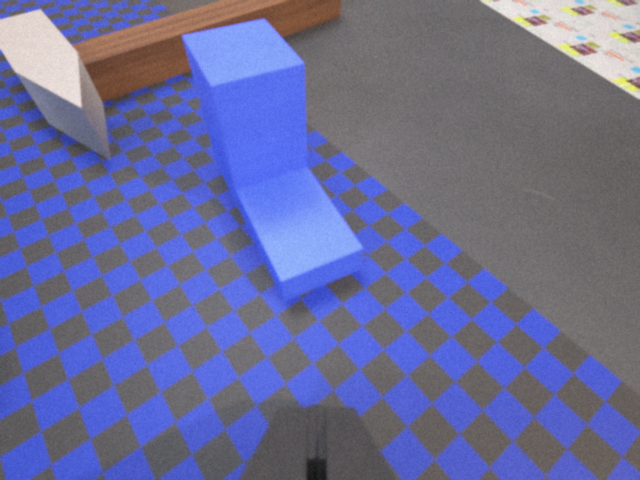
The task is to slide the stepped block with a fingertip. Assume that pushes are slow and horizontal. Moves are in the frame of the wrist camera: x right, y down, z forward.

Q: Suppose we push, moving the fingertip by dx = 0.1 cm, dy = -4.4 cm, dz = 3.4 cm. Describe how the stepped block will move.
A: It slides, and turns counterclockwise by about 5° (seen from above).

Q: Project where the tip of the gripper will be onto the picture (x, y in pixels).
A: (321, 246)

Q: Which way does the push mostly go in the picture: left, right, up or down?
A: up

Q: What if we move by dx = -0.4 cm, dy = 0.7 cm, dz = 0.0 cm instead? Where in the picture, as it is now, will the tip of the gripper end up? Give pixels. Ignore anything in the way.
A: (299, 460)
